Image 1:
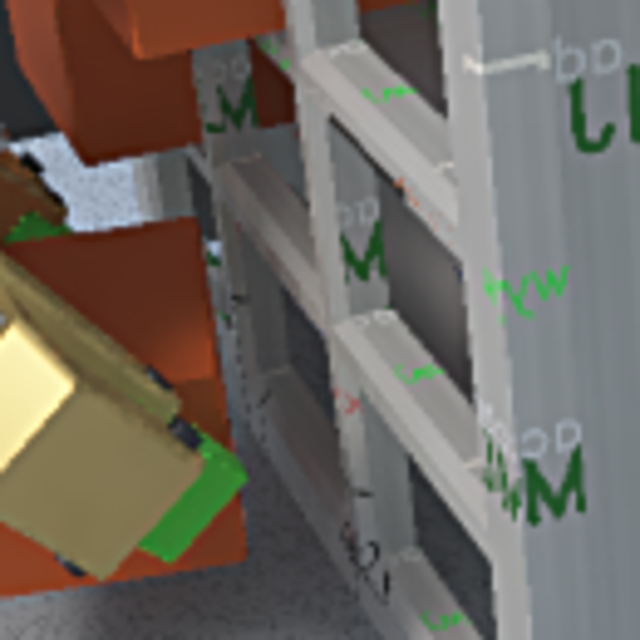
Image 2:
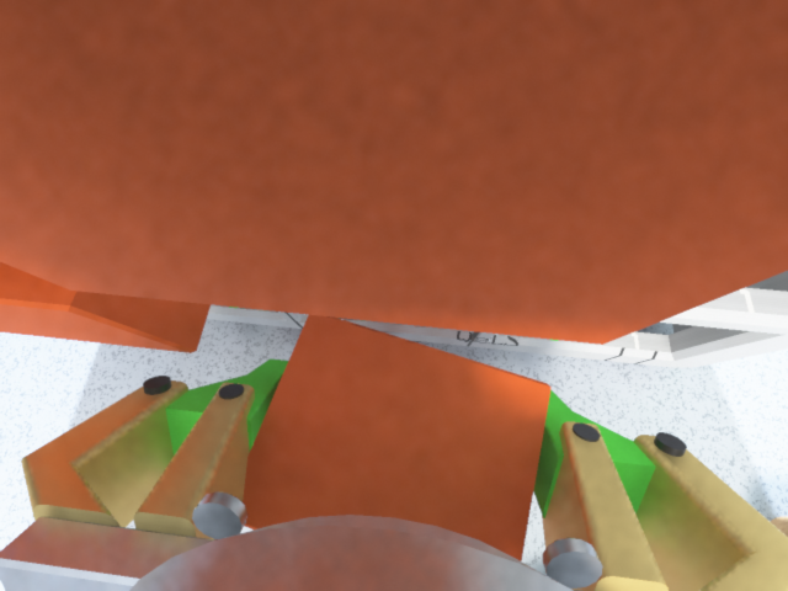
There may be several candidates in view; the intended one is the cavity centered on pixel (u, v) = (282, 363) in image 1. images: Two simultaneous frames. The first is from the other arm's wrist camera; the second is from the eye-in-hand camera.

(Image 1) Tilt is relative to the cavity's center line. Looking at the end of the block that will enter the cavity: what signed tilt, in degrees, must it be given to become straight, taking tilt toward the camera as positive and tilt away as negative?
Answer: -10°

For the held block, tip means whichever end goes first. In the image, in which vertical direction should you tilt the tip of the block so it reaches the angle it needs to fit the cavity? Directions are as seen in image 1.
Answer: Up

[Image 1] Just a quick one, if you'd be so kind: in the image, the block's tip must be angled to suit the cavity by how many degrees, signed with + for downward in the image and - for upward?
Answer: -5°

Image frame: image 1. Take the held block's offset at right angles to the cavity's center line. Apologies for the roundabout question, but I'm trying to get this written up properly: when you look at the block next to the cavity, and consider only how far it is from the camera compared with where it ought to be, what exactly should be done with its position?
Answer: Move it farther from the camera

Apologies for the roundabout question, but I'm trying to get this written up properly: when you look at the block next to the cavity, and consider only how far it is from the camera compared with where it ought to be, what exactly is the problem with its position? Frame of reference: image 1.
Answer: It's too close to the camera
